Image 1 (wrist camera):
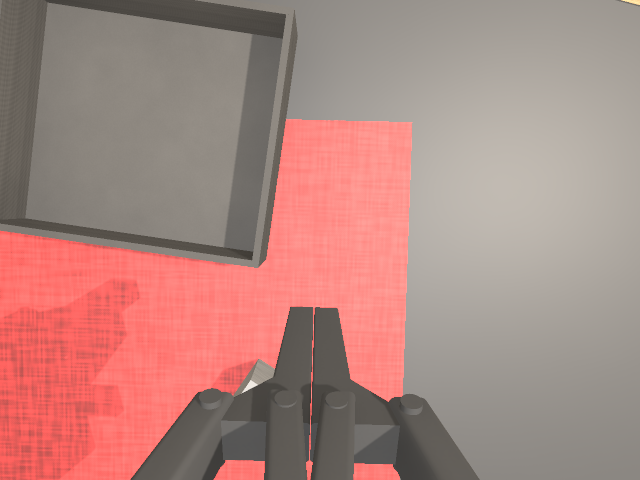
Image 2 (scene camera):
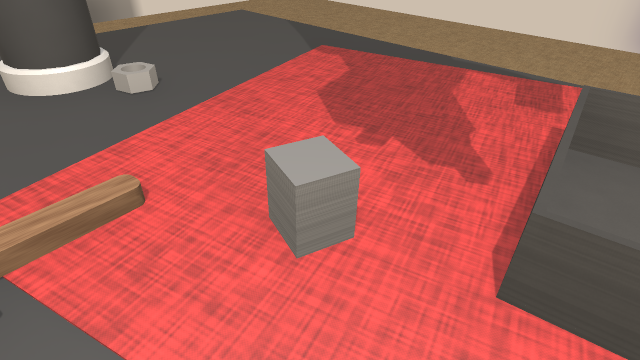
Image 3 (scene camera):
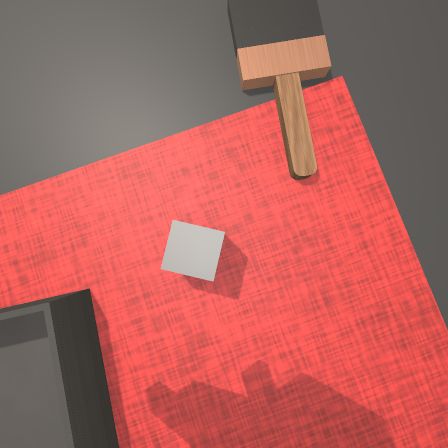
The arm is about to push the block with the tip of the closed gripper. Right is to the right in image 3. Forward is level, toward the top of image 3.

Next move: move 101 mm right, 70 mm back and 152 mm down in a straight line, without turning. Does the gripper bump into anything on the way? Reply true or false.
false
